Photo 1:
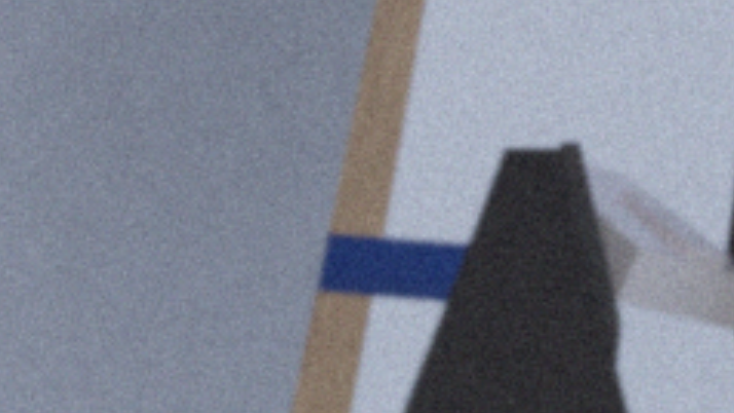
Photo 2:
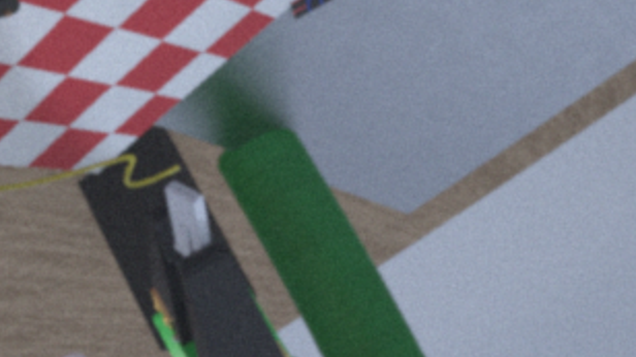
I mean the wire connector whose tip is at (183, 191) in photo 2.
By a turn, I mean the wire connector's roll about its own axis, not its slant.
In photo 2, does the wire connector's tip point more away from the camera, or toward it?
Toward
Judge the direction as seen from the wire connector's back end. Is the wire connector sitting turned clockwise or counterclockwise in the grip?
Clockwise
